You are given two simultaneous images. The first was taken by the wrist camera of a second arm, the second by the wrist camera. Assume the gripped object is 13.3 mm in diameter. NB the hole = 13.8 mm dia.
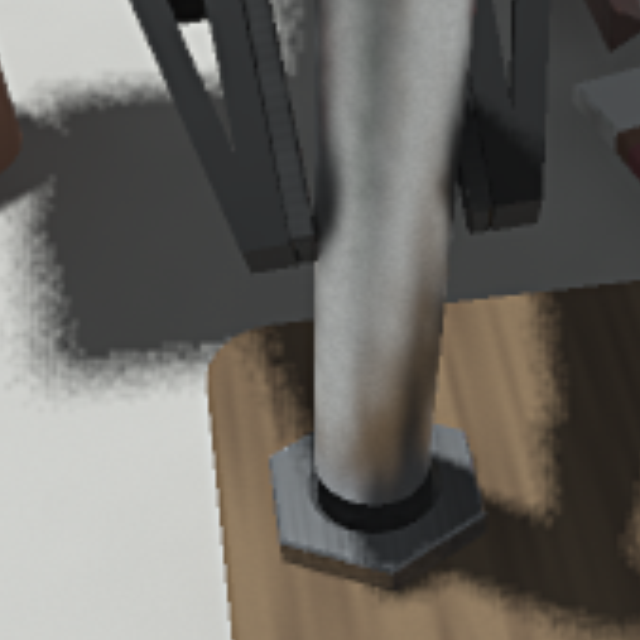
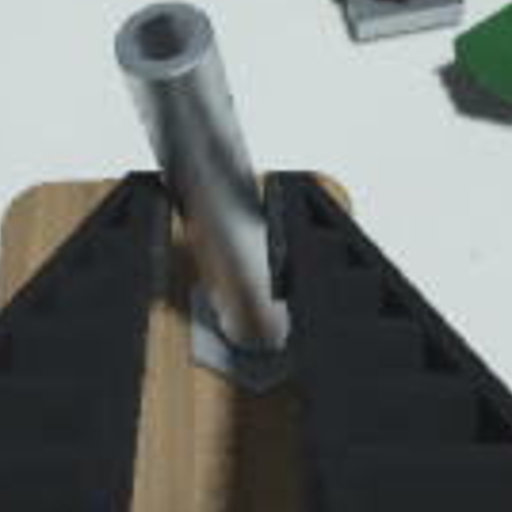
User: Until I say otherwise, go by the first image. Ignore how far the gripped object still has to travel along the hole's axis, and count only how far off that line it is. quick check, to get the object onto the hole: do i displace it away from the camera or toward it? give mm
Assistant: toward the camera, 1 mm

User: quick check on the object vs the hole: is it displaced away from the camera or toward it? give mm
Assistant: away from the camera, 1 mm

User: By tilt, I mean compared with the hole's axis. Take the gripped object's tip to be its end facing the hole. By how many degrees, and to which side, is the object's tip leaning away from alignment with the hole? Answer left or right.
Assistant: 6 degrees, left

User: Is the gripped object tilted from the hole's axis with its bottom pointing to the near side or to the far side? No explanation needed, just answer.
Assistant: far side

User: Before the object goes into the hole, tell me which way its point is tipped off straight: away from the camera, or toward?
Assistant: Away
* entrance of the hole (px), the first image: (375, 483)
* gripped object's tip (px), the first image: (372, 460)
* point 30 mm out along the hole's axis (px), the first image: (352, 274)
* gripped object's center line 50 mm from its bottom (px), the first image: (390, 75)
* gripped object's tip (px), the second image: (257, 316)
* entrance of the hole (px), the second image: (257, 317)
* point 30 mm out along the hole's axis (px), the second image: (247, 242)
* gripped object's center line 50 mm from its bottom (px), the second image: (203, 159)
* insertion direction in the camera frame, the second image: [0.08, 0.58, 0.81]
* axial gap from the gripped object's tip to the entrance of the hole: 3 mm
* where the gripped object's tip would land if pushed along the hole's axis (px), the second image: (258, 322)
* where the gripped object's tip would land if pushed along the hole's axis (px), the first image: (373, 477)
